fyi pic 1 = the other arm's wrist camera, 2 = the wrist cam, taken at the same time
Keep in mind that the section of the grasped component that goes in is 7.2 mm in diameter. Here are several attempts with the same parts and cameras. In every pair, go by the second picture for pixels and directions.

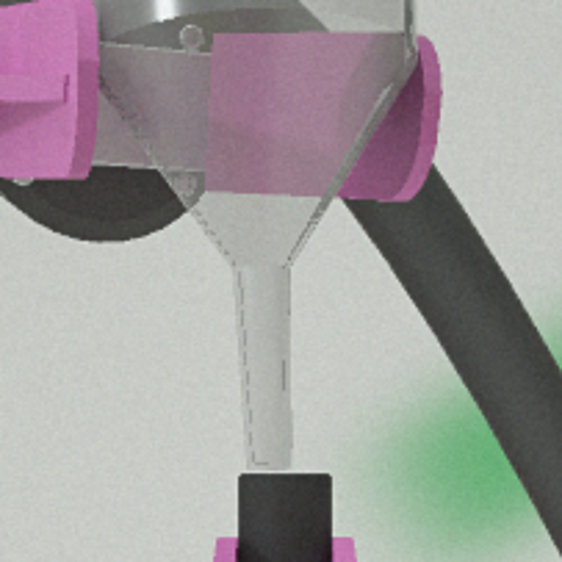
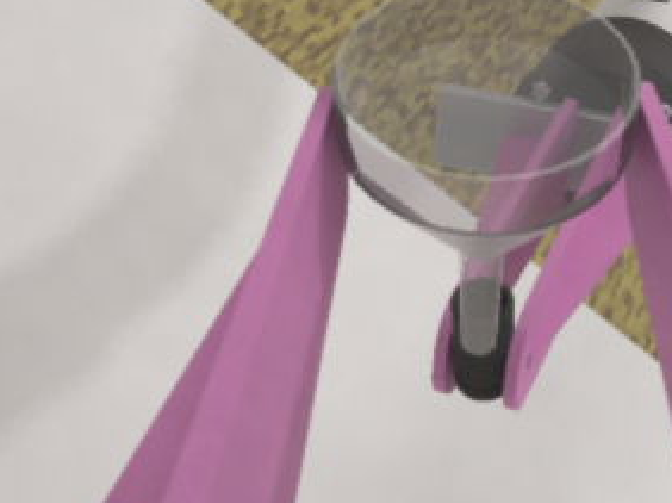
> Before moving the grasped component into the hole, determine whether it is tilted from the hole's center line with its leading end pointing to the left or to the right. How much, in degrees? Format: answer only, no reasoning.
Left, 2.0°
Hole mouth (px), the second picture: [482, 299]
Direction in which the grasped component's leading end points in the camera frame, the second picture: [-0.03, 0.72, 0.69]
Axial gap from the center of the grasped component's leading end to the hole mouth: 0 mm

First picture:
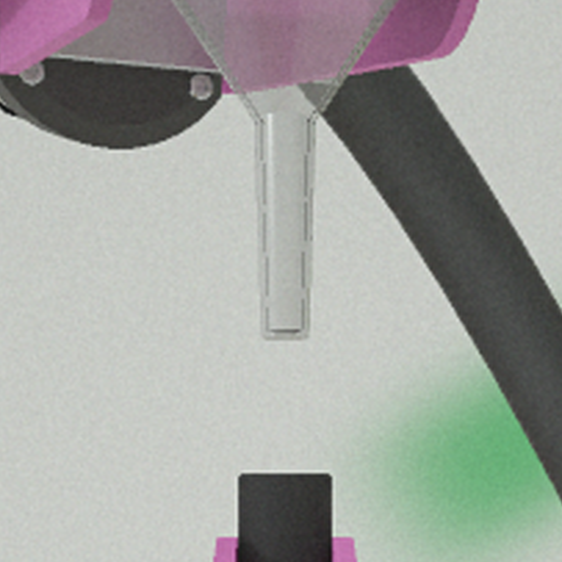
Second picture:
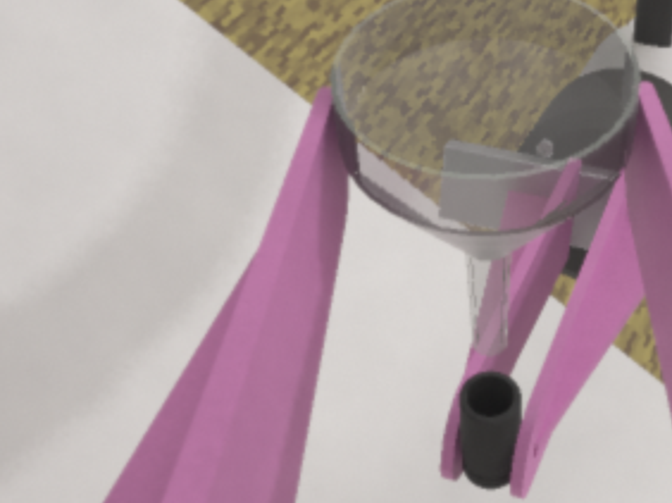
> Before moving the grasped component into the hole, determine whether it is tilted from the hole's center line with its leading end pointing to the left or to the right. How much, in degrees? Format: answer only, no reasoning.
0.0°
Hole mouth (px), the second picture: [490, 396]
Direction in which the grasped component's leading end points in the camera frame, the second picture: [0.01, 0.72, 0.69]
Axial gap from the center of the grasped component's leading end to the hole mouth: 16 mm

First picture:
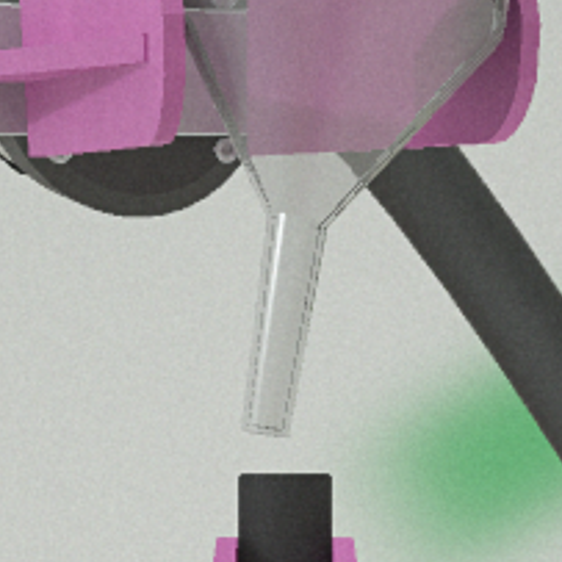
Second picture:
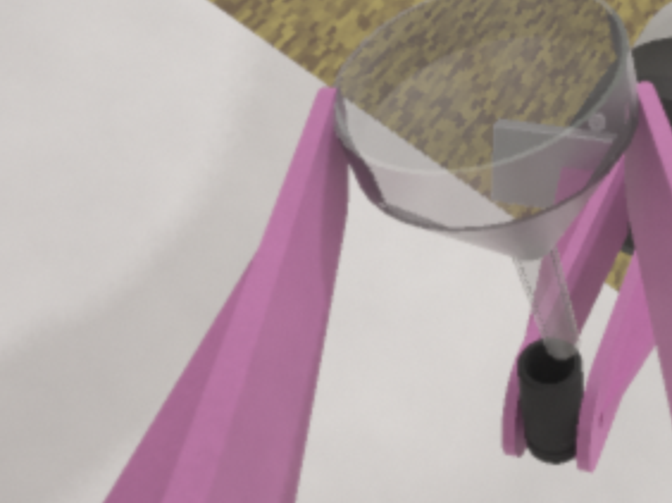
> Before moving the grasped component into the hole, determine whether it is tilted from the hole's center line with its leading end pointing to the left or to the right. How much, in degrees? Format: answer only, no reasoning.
Right, 8.8°
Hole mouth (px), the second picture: [549, 363]
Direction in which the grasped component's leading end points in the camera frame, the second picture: [0.23, 0.73, 0.64]
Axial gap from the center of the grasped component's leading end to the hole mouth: 5 mm

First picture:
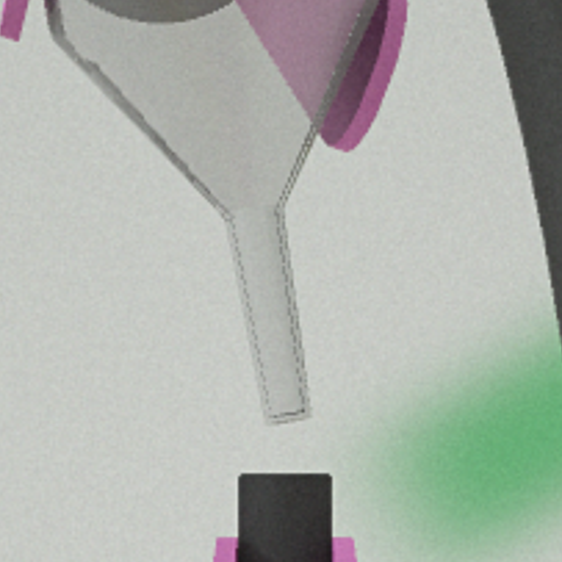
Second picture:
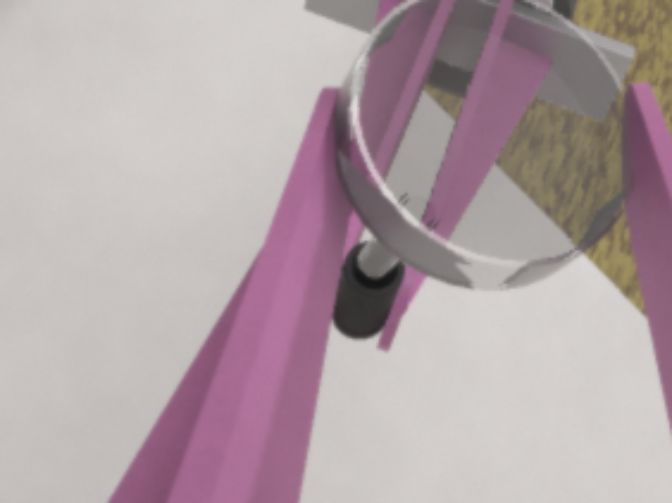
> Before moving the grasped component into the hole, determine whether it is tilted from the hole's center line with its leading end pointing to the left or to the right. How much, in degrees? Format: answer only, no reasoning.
Left, 9.5°
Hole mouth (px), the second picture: [374, 267]
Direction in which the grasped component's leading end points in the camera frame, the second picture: [-0.37, 0.40, 0.84]
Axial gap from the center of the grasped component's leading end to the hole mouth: 6 mm

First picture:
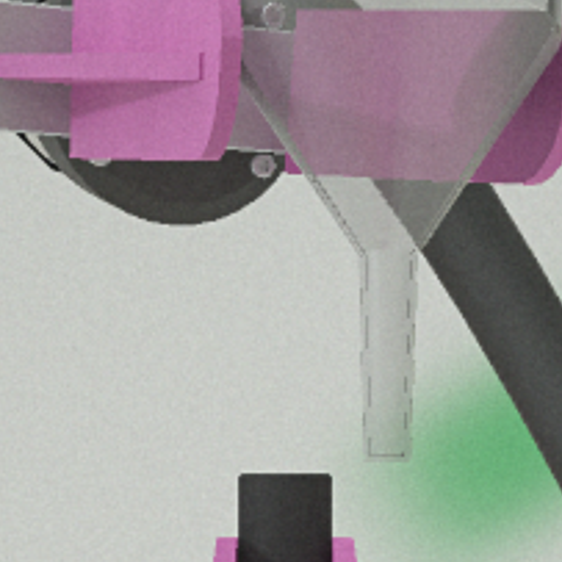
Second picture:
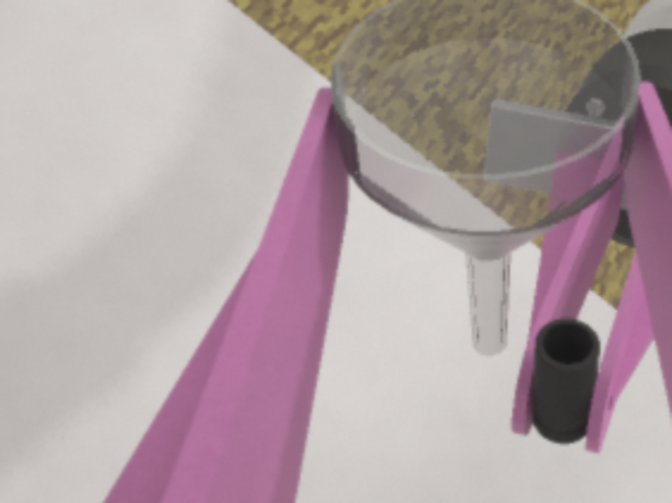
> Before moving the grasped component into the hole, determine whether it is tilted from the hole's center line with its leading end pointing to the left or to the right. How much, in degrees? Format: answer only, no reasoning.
0.0°
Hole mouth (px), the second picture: [567, 343]
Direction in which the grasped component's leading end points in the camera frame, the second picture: [0.01, 0.72, 0.69]
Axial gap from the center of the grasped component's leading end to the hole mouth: 1 mm
